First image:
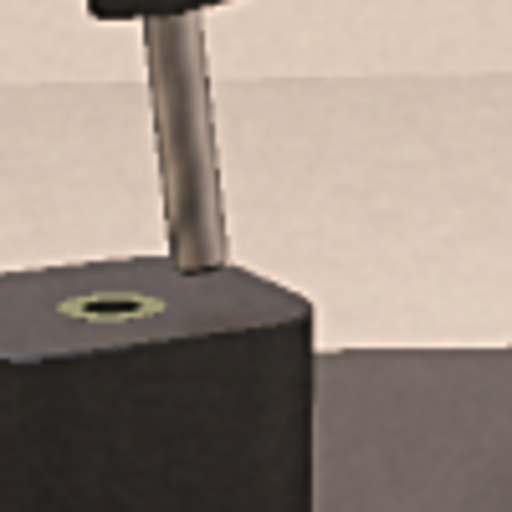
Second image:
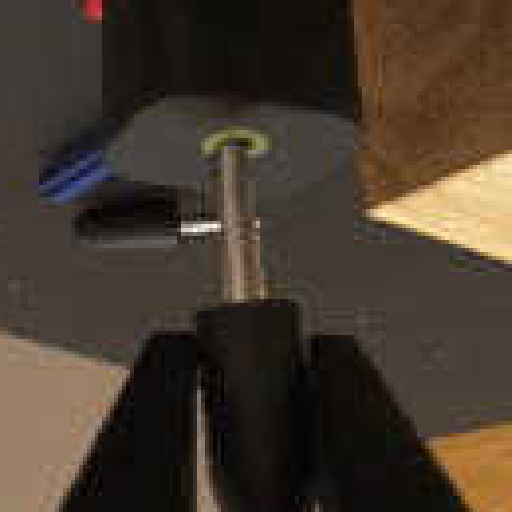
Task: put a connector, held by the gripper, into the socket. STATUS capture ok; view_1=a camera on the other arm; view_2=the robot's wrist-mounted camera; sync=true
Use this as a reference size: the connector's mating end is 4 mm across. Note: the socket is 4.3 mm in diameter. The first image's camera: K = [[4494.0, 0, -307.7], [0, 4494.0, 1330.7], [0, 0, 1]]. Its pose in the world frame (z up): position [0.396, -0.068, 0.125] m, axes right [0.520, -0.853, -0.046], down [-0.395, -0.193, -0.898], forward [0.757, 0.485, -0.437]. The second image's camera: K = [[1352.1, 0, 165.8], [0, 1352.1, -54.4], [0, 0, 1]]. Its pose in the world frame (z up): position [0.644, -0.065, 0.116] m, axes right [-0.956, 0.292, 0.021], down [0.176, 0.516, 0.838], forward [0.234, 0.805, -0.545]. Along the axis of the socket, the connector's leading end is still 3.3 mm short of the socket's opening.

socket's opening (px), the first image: (111, 307)
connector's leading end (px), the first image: (200, 270)
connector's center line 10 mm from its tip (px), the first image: (183, 123)
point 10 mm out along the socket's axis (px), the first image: (110, 162)
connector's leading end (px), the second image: (228, 144)
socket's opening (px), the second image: (235, 144)
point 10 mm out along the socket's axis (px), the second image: (239, 227)
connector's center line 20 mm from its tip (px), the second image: (248, 332)
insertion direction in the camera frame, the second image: [-0.02, -0.84, 0.54]
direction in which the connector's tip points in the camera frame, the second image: [-0.08, -0.89, 0.45]
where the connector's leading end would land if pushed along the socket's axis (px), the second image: (227, 116)
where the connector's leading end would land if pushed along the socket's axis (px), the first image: (200, 319)

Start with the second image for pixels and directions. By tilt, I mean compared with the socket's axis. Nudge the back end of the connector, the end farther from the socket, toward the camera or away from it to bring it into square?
Toward the camera

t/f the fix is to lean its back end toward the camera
true

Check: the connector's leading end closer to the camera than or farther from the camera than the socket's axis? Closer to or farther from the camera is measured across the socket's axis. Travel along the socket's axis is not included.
closer

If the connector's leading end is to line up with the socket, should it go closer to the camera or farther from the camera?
farther

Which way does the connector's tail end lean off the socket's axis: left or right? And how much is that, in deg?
3 degrees right

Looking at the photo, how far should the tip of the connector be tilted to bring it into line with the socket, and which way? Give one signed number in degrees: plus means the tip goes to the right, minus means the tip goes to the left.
3°
